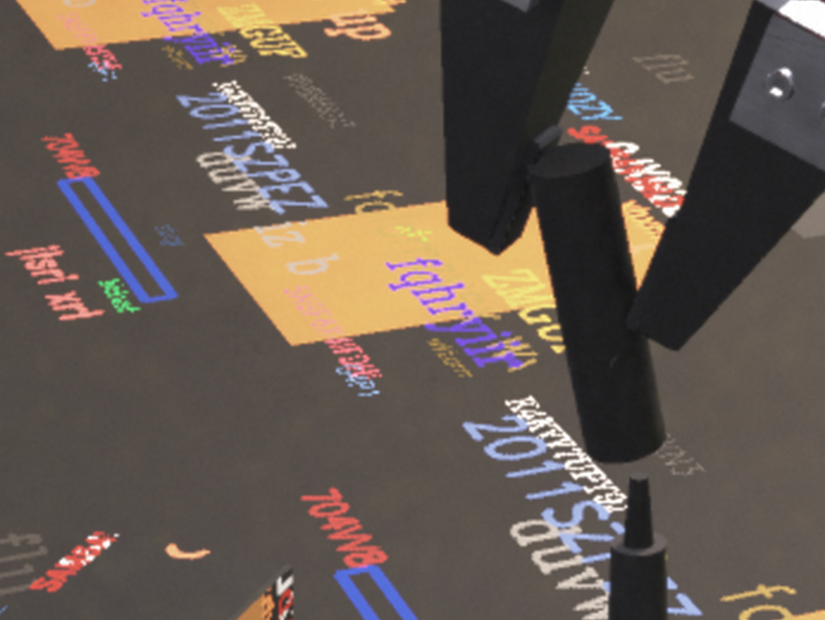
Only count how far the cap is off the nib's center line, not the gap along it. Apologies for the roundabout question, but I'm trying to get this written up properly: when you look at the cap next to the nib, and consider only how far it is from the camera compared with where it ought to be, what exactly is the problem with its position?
It's too close to the camera
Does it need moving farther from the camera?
Yes.
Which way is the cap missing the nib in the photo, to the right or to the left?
It's missing it to the left.
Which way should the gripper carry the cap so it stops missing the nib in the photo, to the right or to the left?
It should carry it to the right.
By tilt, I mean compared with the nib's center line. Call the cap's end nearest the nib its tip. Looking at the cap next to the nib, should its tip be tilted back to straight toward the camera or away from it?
Its tip should be tilted back toward the camera.
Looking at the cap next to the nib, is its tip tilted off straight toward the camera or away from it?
Its tip is tilted off away from the camera.
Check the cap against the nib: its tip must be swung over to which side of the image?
Left
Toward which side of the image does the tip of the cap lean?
Right
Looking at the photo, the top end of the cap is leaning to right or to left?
left
